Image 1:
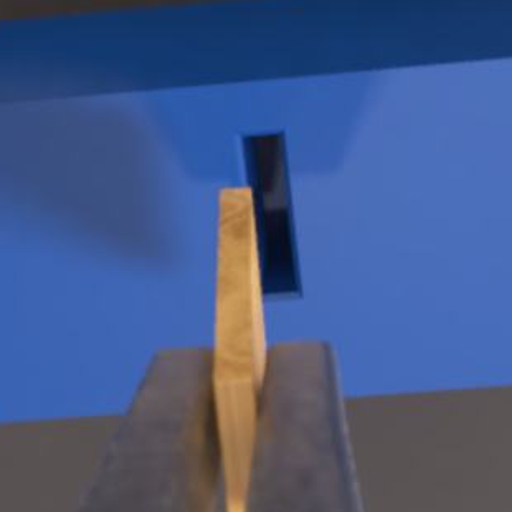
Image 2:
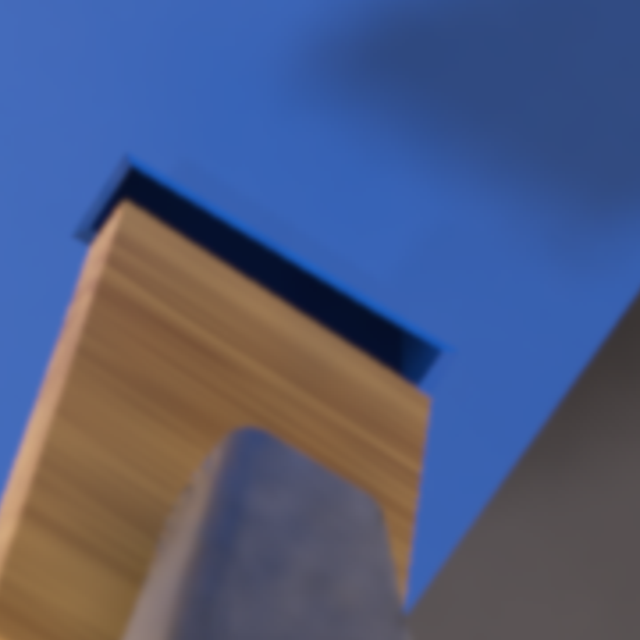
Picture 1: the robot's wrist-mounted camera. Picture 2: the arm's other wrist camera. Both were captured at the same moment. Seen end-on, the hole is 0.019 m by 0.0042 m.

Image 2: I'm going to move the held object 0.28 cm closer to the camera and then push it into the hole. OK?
No. That move goes the wrong way. Swing the held object's tail end 3 degrees right and 2 degrees closer to the camera, pivoting on its leading end. Move the held object 0.28 cm farther from the camera. Then push it straight in.
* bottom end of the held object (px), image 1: (242, 266)
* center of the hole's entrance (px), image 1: (269, 217)
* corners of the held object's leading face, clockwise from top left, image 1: (220, 189), (250, 186), (264, 341), (235, 343)
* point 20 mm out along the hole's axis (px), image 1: (259, 293)
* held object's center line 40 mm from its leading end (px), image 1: (242, 467)
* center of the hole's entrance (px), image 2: (266, 294)
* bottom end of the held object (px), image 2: (261, 322)
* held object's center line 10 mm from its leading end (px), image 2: (240, 413)
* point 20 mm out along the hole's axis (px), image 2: (246, 460)
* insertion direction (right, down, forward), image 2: [0.06, -0.30, 0.95]
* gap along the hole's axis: 1.01 cm
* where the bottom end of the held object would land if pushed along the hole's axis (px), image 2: (270, 244)
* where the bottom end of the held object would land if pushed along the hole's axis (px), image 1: (248, 229)
